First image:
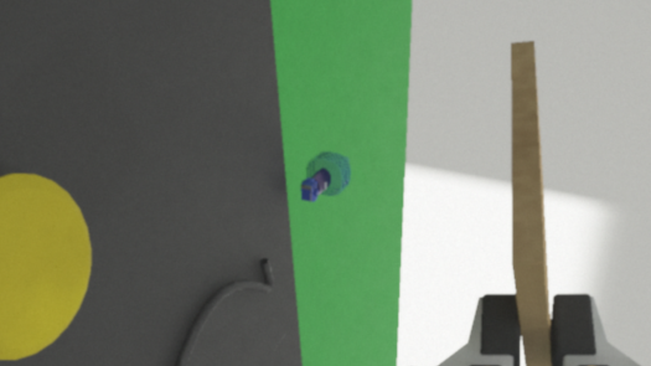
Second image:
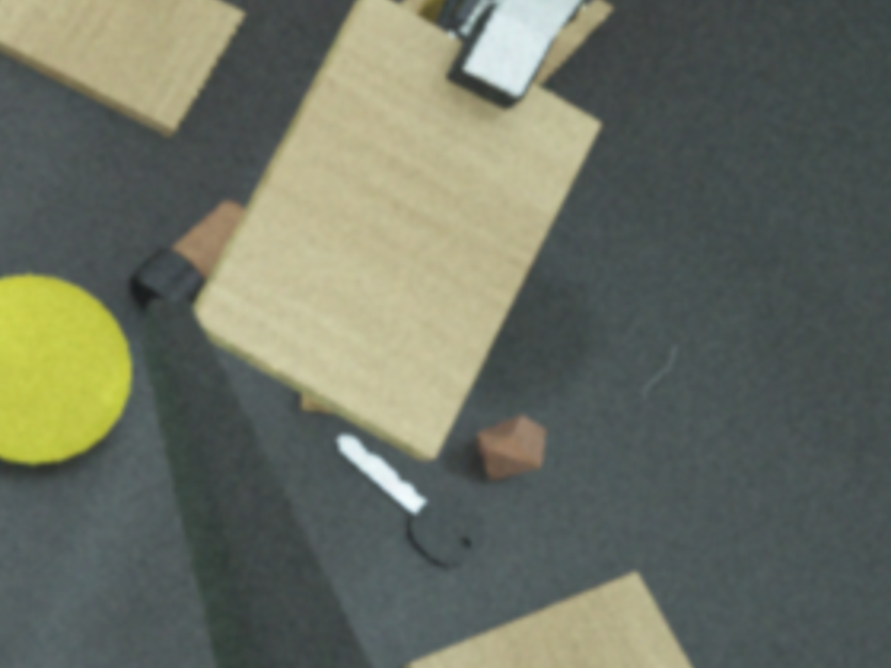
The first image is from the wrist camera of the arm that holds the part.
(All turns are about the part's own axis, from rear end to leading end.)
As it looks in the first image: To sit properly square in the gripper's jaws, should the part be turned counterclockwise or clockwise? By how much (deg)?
5 degrees clockwise
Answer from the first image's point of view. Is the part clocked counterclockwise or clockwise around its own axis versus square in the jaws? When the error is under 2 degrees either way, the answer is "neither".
Counterclockwise
